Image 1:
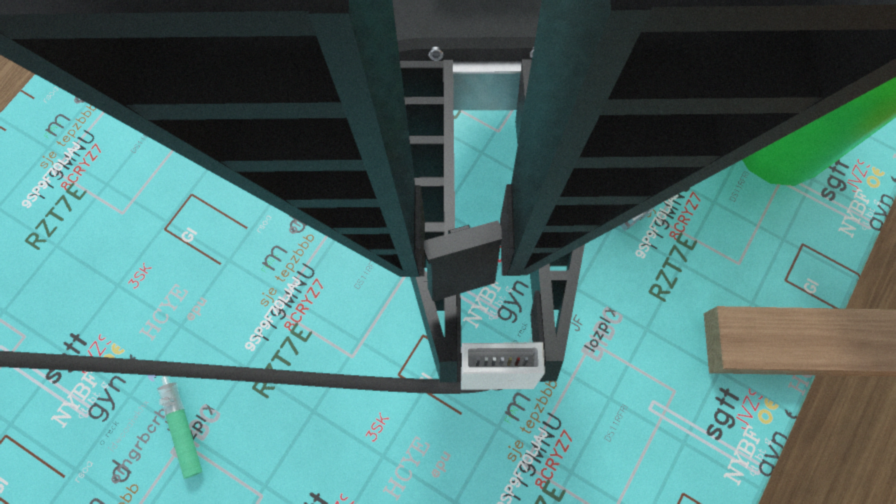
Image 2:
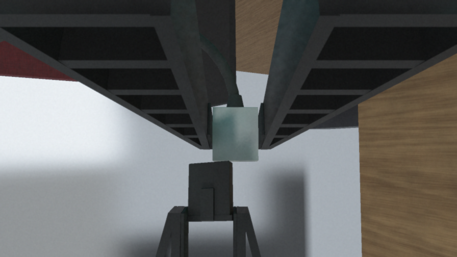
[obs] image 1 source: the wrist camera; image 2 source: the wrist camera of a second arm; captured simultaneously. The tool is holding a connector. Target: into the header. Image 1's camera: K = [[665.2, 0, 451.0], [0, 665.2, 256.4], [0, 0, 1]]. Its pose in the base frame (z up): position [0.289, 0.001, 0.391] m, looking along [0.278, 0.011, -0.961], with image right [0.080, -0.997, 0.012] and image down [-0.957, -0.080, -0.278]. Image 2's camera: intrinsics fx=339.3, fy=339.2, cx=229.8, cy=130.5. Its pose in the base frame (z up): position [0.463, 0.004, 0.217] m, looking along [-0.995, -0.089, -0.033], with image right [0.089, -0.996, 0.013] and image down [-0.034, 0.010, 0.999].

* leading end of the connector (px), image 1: (461, 285)
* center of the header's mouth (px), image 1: (503, 357)
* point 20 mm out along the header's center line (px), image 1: (509, 338)
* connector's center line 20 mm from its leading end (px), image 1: (463, 244)
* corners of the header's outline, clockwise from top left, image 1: (467, 348), (537, 347), (538, 367), (468, 367)
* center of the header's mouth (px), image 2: (235, 161)
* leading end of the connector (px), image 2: (210, 163)
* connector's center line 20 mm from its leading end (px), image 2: (210, 215)
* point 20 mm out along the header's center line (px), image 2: (235, 206)
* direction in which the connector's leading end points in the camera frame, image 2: [-0.01, -0.96, 0.28]
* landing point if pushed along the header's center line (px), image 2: (210, 160)
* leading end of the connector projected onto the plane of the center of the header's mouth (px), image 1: (461, 286)
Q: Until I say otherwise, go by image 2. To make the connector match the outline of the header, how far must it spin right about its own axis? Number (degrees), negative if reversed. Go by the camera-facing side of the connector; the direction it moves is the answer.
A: 18
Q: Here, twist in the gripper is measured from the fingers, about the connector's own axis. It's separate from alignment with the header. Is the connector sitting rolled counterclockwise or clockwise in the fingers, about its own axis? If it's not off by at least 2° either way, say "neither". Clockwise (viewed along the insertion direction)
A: counterclockwise
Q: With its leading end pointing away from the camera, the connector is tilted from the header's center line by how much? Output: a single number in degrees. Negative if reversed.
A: 10
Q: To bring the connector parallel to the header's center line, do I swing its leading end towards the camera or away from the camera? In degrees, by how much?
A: towards, 10°
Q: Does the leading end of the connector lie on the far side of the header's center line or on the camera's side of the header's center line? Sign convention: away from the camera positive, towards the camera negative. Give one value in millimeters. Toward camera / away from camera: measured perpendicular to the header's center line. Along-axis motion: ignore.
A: -18.3
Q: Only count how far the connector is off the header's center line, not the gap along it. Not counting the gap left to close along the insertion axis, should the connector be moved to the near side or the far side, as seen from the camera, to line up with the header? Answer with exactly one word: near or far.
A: far
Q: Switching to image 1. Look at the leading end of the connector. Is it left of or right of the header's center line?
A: left
